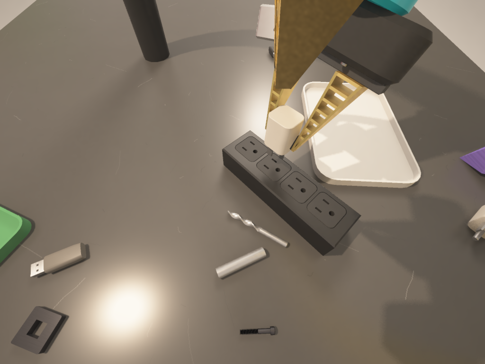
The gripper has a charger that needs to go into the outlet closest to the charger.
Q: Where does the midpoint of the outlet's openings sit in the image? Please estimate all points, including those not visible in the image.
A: (273, 166)
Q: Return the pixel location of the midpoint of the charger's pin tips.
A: (277, 154)
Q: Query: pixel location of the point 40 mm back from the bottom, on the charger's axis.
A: (284, 124)
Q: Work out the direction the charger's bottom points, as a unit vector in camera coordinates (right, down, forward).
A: [-0.03, 0.55, 0.83]
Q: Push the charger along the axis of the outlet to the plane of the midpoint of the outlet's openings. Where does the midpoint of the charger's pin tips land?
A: (274, 162)
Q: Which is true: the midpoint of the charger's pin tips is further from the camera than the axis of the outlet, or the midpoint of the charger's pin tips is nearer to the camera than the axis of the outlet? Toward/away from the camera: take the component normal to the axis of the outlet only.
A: further
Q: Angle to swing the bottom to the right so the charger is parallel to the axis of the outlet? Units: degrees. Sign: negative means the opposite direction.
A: 0
